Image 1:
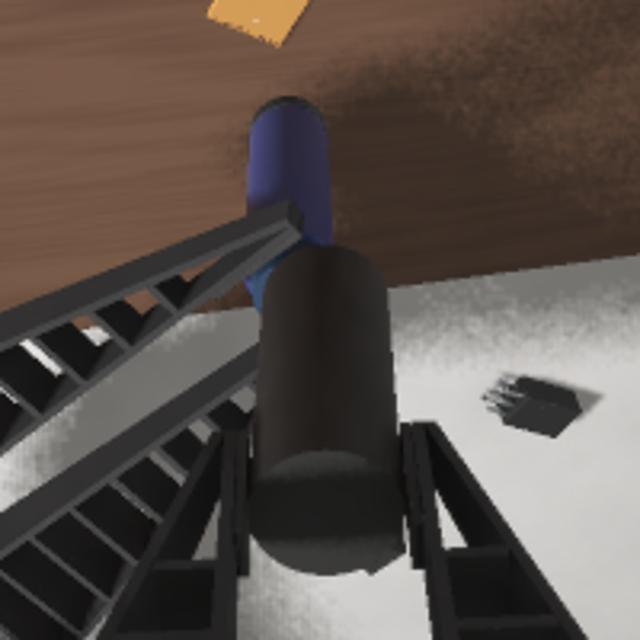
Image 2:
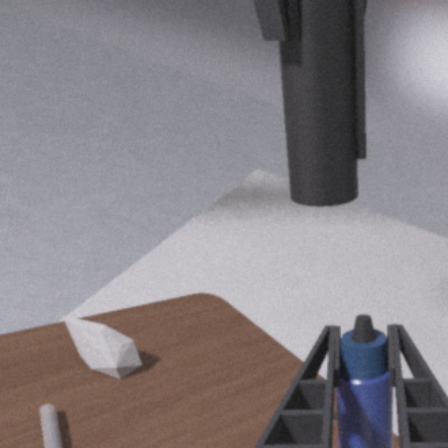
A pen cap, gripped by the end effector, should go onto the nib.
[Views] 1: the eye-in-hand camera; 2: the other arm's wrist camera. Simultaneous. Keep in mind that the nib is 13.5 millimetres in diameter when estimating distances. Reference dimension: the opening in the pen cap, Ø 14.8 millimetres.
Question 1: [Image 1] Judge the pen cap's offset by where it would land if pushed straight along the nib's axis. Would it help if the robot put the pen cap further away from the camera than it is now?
Yes

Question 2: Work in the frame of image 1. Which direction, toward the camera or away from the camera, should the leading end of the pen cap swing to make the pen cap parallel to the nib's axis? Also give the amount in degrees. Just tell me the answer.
1 degree away

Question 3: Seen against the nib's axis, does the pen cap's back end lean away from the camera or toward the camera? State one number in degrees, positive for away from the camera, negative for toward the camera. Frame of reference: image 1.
1
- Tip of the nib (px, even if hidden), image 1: (289, 313)
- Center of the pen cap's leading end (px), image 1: (325, 300)
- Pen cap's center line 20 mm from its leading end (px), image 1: (325, 375)
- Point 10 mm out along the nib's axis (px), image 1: (289, 344)
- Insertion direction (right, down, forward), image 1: [0.01, -0.58, 0.81]
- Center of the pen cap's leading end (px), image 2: (324, 197)
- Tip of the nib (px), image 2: (363, 317)
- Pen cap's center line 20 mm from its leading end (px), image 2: (320, 116)
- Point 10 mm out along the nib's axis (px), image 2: (362, 281)
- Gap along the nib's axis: 27.8 mm
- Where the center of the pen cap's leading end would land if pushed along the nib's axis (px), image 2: (329, 295)
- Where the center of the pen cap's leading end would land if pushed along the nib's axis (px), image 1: (321, 216)
